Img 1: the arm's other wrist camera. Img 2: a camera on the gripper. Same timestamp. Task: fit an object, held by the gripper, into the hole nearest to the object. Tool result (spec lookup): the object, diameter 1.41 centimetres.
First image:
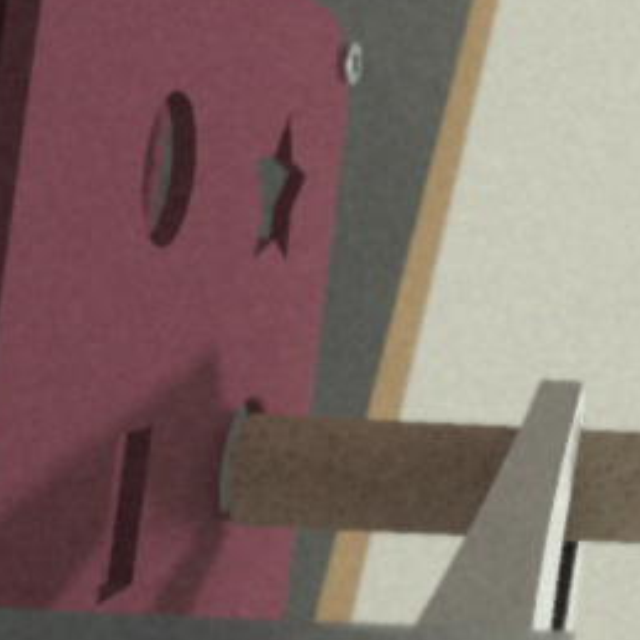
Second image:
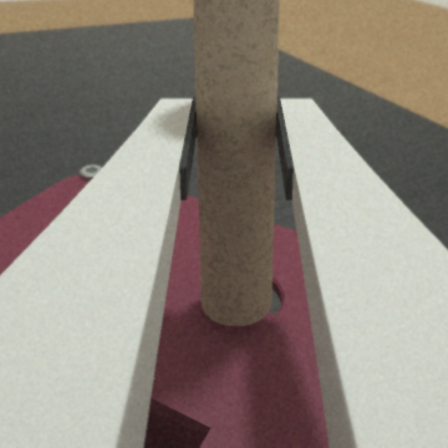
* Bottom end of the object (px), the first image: (249,469)
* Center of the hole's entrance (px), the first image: (245,458)
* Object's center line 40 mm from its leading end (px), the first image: (564,483)
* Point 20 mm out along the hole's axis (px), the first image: (398,473)
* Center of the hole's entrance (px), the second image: (244,293)
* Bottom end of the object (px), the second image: (236,299)
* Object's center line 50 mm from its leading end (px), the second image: (236,62)
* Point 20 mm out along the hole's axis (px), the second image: (251,210)
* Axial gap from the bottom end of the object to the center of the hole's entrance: 2.2 mm
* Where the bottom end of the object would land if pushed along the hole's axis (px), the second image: (235,308)
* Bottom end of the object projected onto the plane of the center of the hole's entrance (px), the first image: (231,467)
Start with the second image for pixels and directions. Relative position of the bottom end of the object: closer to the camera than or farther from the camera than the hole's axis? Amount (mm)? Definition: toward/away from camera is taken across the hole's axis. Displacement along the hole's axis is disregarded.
Closer, 4.7 mm
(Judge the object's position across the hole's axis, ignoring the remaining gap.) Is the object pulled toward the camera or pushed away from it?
pulled
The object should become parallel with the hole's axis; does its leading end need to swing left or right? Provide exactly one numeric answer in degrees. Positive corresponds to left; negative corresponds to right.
+4
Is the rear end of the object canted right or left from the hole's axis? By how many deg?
Left, 4°
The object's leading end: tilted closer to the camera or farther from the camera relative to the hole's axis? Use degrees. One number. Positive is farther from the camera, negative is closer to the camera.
+1
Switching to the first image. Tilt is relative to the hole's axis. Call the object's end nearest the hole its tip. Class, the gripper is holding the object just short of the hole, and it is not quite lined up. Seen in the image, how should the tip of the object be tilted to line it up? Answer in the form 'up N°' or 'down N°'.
up 3°
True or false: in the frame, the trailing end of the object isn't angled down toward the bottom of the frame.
True
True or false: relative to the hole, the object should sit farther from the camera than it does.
True
